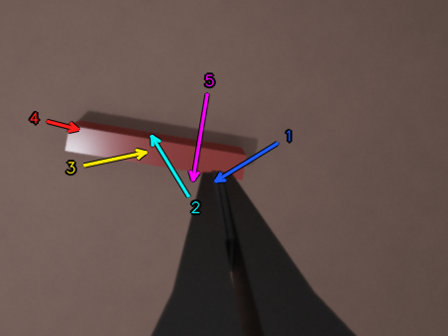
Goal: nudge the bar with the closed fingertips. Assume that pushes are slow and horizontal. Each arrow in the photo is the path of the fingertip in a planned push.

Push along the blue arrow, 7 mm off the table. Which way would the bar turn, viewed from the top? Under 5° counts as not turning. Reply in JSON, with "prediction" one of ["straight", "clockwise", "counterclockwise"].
{"prediction": "clockwise"}
